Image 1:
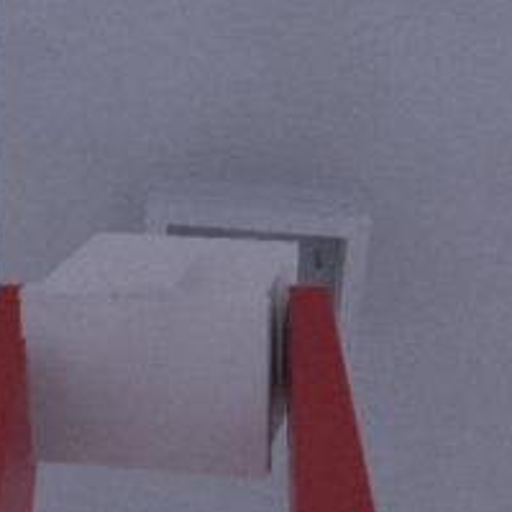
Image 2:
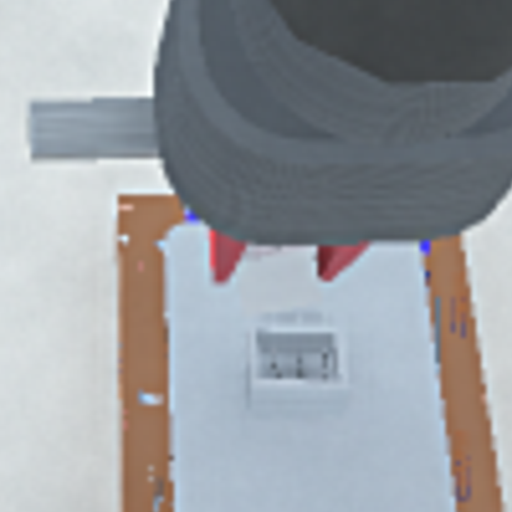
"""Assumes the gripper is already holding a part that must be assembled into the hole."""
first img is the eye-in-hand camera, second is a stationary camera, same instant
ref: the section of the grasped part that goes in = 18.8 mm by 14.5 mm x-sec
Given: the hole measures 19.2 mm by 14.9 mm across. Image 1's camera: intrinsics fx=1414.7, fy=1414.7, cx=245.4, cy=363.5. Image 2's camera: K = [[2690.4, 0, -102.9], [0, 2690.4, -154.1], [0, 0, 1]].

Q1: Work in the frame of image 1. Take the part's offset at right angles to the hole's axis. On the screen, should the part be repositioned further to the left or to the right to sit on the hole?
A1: It should be repositioned further to the right.

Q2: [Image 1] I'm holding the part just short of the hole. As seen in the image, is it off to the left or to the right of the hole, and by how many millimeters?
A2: To the left, 5.3 mm

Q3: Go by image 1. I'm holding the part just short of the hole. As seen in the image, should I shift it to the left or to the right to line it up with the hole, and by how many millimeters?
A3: To the right, 5.3 mm

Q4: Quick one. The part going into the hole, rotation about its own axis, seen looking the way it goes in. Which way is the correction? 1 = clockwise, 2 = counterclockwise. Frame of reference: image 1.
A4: 1

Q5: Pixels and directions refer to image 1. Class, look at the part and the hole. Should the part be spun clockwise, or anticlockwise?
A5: clockwise

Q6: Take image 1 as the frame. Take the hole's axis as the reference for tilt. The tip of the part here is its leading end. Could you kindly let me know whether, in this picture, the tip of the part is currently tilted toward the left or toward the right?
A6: The tip is tilted toward the right.

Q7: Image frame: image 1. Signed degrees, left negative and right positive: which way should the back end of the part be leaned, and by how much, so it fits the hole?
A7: +11.5°

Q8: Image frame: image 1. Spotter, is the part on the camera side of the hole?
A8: Yes
